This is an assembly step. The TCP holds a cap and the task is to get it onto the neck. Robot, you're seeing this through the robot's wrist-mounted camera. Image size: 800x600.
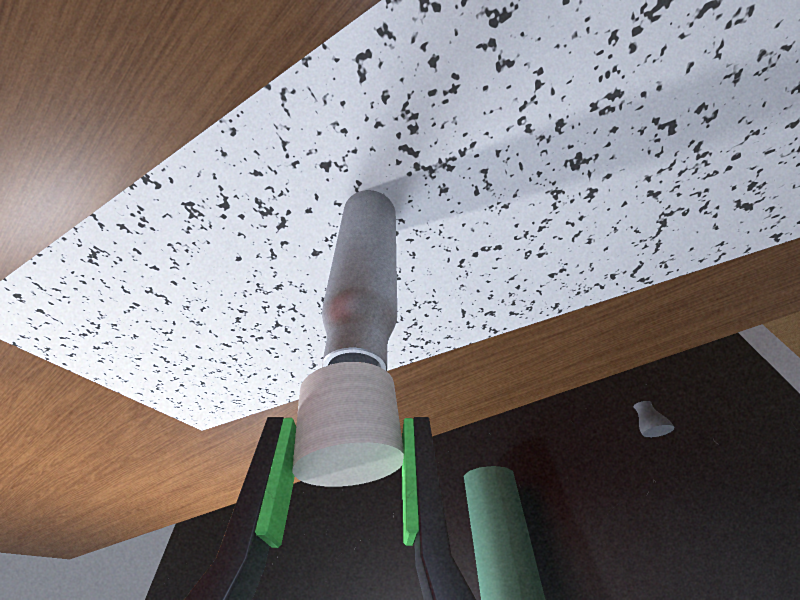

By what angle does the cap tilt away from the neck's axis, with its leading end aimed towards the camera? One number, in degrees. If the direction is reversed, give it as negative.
-1.2

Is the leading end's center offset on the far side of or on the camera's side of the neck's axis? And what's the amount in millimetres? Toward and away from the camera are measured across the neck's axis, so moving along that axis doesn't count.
camera's side, 9 mm

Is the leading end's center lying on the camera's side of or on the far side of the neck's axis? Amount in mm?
camera's side, 9 mm

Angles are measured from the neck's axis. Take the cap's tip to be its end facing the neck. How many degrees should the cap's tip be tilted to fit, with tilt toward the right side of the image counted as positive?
6.9°

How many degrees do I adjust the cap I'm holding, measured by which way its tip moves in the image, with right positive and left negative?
6.9°
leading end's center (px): [348, 388]
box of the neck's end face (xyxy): [323, 349, 385, 385]
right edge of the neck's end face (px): [385, 371]
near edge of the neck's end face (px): [356, 349]
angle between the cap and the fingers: 7.0°
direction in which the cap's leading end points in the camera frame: [-0.14, -0.68, 0.72]
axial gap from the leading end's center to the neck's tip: 13 mm
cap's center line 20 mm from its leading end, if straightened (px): [340, 461]
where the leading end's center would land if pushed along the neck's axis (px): [352, 351]
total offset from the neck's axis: 9 mm
